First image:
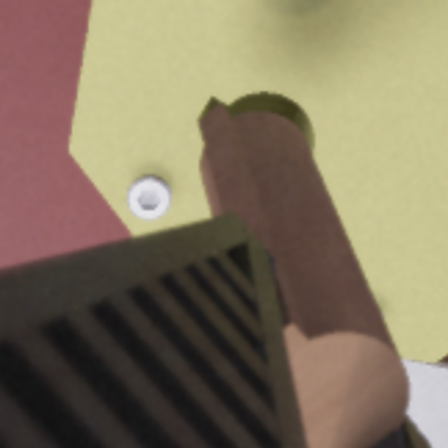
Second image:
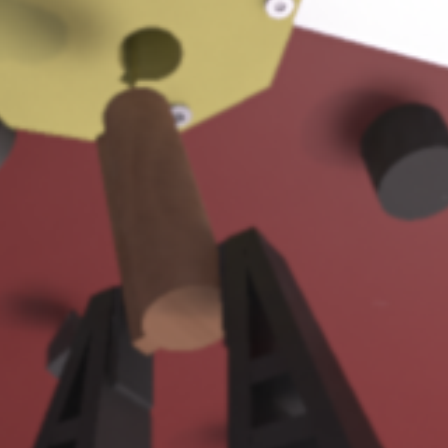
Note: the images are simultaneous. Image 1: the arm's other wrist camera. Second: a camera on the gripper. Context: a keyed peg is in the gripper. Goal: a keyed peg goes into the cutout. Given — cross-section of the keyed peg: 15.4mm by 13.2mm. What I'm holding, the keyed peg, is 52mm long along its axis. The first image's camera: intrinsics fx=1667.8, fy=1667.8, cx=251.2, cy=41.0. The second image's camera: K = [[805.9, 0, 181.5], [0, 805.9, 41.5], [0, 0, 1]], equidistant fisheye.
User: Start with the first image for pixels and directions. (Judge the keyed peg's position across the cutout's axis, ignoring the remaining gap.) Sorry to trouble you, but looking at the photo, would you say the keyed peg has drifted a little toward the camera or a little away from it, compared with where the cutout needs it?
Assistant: toward

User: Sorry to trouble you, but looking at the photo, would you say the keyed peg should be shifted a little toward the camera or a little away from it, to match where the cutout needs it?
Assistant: away

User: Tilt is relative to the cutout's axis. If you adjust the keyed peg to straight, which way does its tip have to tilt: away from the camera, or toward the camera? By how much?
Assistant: Away from the camera, 6 degrees

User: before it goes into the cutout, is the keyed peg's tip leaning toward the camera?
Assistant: yes

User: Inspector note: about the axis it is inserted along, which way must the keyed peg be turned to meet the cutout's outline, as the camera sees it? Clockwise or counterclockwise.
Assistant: counterclockwise

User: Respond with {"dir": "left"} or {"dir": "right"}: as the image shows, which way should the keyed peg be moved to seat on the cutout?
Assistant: {"dir": "right"}

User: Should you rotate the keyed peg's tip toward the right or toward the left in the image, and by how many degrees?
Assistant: Toward the right, 4°

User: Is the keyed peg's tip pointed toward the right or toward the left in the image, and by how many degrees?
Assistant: Toward the left, 4°
